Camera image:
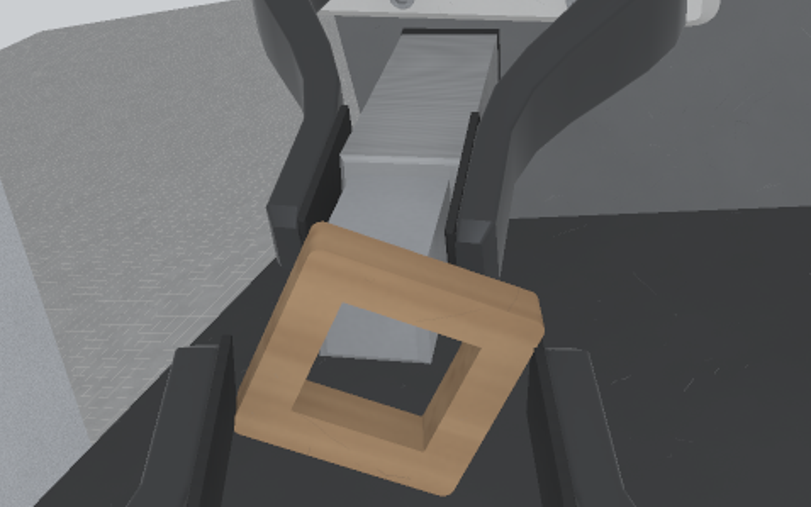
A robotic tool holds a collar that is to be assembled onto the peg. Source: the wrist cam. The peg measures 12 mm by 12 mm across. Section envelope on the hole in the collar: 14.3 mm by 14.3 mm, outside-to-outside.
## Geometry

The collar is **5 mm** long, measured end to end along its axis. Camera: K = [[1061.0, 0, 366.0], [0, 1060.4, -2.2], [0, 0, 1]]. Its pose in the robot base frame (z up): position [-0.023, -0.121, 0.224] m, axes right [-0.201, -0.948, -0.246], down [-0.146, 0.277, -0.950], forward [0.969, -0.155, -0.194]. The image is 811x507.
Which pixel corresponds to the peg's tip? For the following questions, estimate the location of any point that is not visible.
(369, 316)
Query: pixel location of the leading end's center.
(384, 346)
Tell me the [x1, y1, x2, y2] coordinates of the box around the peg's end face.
[320, 273, 417, 360]
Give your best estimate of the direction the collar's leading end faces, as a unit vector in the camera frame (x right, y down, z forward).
[0.01, -0.39, 0.92]
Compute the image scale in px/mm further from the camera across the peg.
8.1
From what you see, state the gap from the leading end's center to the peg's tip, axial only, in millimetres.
2.7
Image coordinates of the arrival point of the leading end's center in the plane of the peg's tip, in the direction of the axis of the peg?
(389, 330)
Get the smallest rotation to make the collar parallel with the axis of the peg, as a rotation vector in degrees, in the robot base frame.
[4, 7, -9]
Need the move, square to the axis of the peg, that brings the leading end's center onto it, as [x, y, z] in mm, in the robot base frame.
[0.6, 1.6, 1.8]
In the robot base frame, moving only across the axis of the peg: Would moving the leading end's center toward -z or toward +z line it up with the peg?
+z
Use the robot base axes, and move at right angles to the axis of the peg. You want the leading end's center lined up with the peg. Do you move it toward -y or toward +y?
+y
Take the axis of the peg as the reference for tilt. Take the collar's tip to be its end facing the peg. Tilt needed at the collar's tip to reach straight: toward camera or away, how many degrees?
Away, 2°
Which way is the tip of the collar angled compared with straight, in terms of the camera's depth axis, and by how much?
Toward the camera, 2°
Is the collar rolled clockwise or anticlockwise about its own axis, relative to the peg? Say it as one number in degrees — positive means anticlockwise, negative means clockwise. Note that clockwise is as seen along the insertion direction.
-26
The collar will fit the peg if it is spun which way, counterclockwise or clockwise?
counterclockwise
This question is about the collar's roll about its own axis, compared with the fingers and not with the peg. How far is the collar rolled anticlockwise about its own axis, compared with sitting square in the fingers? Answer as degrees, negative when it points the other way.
-22
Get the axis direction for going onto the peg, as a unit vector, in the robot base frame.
[0.91, -0.41, 0.05]
